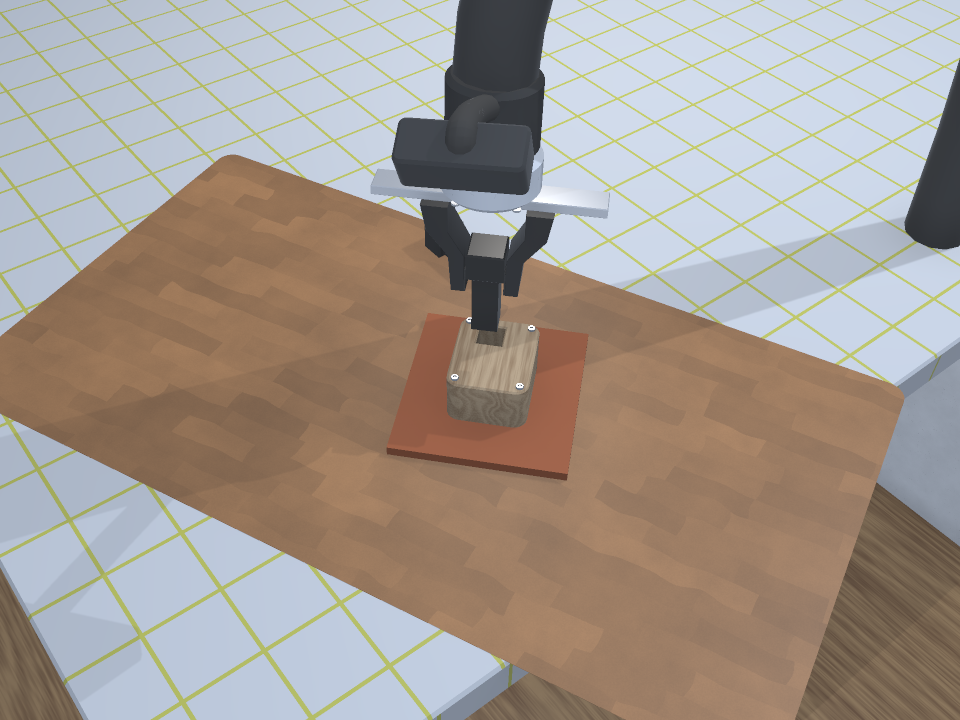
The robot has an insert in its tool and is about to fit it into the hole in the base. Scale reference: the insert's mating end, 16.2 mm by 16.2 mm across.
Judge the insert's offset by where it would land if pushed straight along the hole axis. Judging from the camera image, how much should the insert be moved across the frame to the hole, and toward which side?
3 mm toward the right
